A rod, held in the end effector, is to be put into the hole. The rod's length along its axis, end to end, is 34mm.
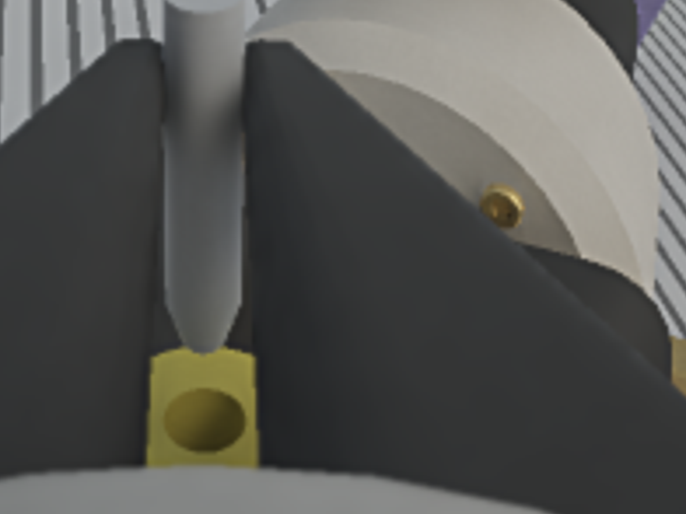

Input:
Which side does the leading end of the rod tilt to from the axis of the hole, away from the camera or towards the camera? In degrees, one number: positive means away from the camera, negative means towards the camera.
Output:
10
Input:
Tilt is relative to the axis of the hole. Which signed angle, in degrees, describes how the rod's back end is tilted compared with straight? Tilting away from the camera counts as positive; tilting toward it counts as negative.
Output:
-10°
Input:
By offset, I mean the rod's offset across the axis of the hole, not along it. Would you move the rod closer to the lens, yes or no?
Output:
Yes
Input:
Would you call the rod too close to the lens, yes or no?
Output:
No
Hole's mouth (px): (204, 419)
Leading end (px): (203, 334)
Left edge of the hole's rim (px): (163, 419)
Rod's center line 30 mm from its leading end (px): (203, 34)
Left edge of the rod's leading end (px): (180, 334)
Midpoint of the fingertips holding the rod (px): (203, 62)
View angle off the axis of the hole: 51°
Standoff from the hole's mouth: 5 mm
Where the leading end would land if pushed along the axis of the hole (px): (203, 385)
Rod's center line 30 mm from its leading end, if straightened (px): (204, 5)
